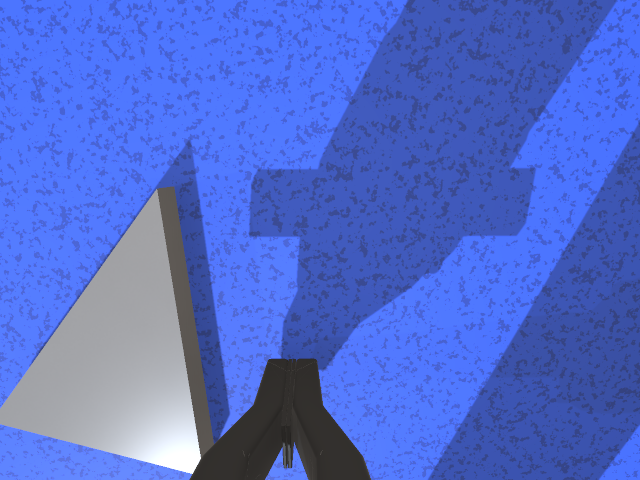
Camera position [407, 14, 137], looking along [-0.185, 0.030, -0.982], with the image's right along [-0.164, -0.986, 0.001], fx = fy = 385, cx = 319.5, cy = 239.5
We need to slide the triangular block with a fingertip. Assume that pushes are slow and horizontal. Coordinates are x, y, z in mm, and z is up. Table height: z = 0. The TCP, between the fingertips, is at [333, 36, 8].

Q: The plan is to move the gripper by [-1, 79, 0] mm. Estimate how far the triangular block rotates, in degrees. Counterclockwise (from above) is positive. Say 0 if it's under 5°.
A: -53

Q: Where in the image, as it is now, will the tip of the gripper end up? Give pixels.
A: [83, 413]

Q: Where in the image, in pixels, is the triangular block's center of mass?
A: [127, 359]

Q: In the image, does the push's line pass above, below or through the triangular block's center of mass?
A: Below it

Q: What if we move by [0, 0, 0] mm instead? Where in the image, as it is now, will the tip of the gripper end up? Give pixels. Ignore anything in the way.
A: [292, 378]
